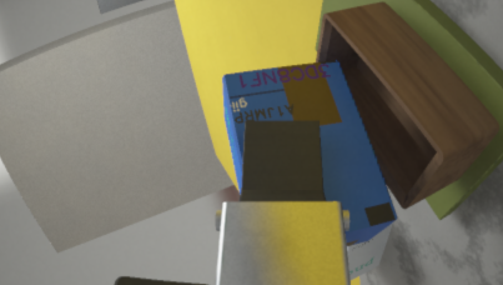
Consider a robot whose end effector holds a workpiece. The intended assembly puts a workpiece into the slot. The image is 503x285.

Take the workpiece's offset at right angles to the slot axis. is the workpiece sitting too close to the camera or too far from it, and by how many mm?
too far from the camera, 4.6 mm

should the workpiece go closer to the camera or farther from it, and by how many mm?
closer to the camera, 4.6 mm

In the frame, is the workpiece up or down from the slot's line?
It's down from the line in the frame.

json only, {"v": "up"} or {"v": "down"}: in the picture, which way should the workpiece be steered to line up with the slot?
{"v": "up"}

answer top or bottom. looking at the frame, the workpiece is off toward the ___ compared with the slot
bottom

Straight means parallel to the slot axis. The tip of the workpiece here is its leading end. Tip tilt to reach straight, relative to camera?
4° away from the camera.

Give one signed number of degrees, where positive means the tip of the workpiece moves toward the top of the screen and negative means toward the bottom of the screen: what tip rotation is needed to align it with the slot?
11

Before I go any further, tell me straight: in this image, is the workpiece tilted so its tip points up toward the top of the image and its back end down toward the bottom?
No

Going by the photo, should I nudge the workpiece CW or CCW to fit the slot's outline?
Nudge it 7° CCW.

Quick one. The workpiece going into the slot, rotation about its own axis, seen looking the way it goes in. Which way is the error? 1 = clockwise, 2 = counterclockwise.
1

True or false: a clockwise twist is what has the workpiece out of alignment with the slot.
True
